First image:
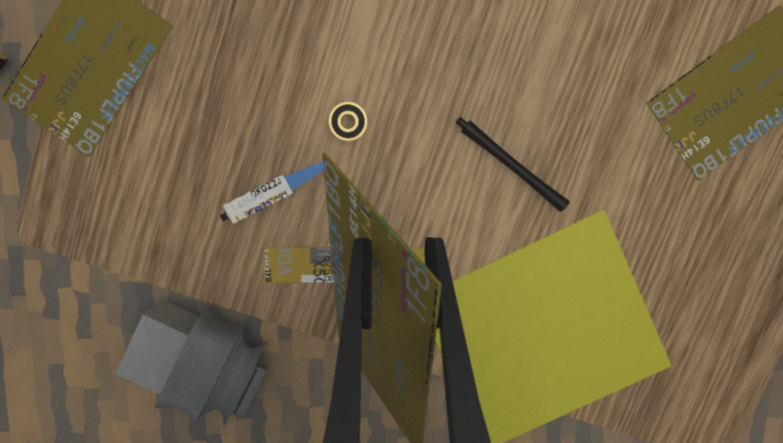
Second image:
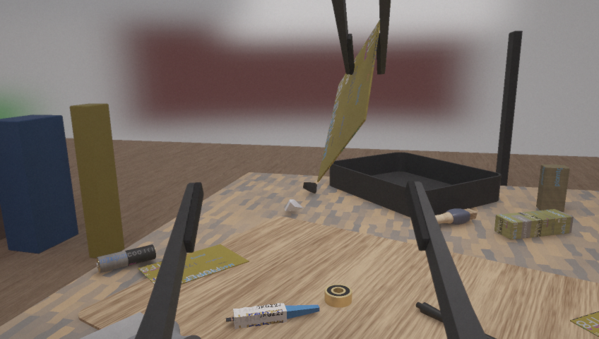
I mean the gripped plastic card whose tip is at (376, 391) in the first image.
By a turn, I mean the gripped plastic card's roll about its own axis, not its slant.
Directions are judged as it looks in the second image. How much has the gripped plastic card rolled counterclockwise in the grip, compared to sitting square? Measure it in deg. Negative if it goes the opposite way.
-31.1

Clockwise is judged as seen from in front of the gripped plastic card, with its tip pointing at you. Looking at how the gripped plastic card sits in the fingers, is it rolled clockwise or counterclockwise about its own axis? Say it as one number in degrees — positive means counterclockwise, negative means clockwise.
-31.1

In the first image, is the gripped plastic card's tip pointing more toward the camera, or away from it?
Away
